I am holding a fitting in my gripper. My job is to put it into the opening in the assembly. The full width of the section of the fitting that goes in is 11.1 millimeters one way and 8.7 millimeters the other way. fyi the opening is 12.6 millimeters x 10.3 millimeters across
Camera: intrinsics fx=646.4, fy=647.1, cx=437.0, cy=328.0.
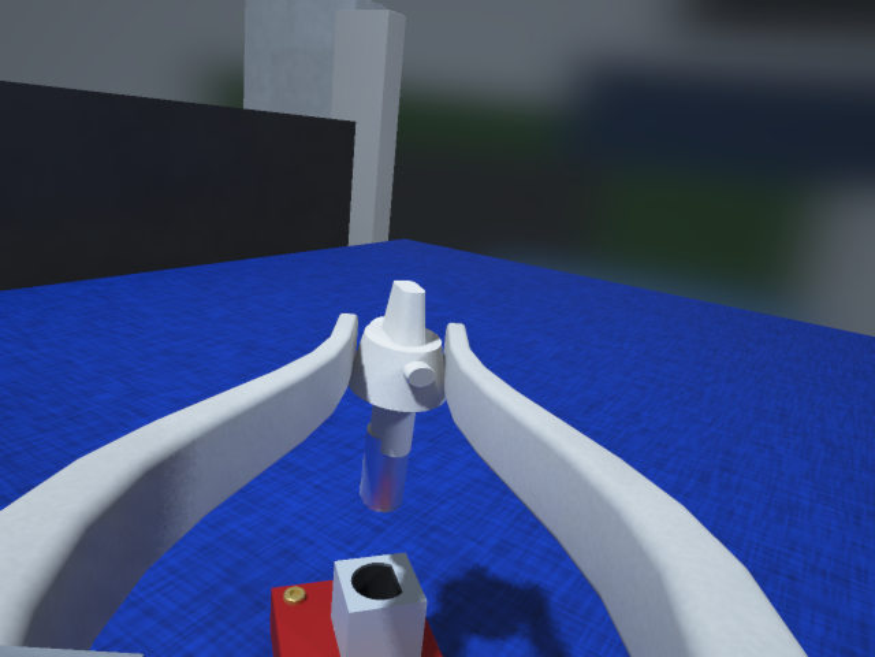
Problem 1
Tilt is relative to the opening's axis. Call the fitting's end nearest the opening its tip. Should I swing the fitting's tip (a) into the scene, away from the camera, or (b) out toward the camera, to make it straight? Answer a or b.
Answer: b
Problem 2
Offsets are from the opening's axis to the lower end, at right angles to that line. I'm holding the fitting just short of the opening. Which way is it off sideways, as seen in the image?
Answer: Left.
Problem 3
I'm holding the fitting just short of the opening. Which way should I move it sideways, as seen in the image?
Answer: Right.
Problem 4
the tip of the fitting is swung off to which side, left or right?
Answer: left
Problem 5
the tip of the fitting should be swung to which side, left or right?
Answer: right
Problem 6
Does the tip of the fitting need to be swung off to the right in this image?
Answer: Yes.
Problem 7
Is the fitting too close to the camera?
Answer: No.
